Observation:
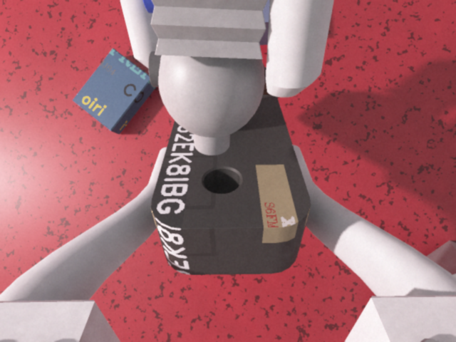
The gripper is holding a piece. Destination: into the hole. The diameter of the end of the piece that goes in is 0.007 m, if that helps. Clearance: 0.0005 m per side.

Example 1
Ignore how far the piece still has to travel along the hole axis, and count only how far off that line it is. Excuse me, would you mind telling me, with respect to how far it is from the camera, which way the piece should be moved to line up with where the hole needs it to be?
Nearer the camera
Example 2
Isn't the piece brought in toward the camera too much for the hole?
No
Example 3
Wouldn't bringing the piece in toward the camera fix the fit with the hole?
Yes
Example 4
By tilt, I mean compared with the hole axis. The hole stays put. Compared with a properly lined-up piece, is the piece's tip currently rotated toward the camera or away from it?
The tip is rotated 2° away from the camera.
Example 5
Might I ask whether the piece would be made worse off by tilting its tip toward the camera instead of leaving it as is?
No
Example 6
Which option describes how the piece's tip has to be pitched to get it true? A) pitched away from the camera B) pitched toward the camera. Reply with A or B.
B
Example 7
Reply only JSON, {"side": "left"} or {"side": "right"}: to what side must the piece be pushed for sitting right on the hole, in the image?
{"side": "right"}
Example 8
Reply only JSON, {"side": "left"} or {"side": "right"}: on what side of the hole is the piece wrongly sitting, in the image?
{"side": "left"}
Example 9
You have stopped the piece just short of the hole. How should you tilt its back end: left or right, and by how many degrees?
Left, 3°
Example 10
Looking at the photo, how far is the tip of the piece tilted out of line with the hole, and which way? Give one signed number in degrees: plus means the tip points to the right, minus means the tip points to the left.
-3°
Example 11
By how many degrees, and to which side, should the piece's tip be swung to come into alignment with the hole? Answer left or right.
3 degrees, right
